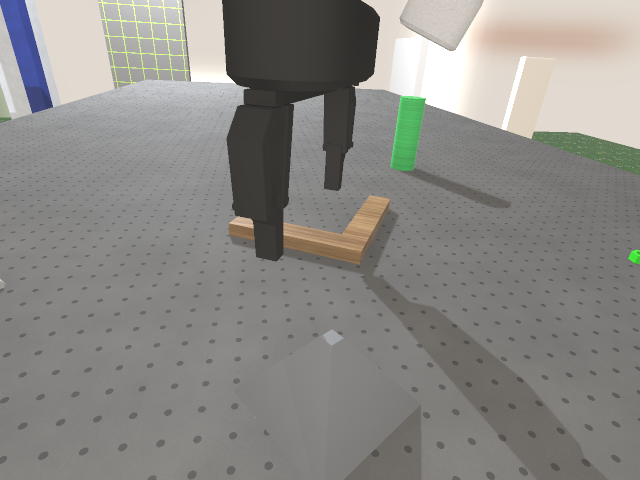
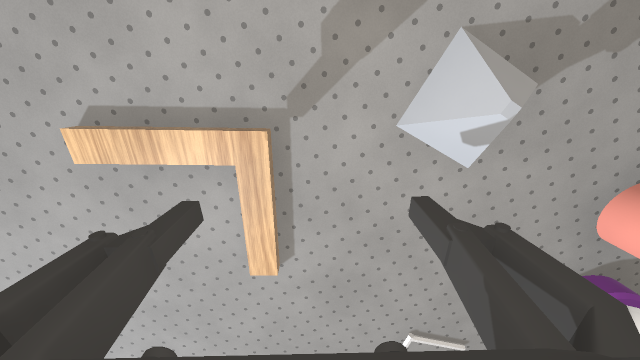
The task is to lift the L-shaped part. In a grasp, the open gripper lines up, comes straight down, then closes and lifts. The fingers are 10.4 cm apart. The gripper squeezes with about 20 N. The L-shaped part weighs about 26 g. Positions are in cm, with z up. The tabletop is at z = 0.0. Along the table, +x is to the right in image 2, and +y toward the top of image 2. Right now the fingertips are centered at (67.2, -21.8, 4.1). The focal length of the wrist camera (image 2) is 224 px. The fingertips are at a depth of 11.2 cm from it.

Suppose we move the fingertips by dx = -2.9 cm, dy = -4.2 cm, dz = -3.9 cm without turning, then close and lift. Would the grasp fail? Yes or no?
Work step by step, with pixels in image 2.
Open fingertips: (198, 235) and (341, 232)
Their height above the table: 0.3 cm
Way in: clear.
The fingers overlap it by 0.8 cm from their tips.
Width at the pads: 2.0 cm
Once gripped, the pads press on it head-on.
Weight: about 26 g
Center of mass: (214, 181), 5.0 cm horizontally from the middle of where it's gripped
The pads can hold that.
Answer: No

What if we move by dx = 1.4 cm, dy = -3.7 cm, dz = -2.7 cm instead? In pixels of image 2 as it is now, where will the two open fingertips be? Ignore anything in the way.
(252, 238) and (407, 235)

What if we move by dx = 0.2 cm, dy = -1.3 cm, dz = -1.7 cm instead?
(223, 215) and (399, 212)

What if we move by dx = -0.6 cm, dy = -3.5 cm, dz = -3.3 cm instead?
(225, 231) and (375, 228)
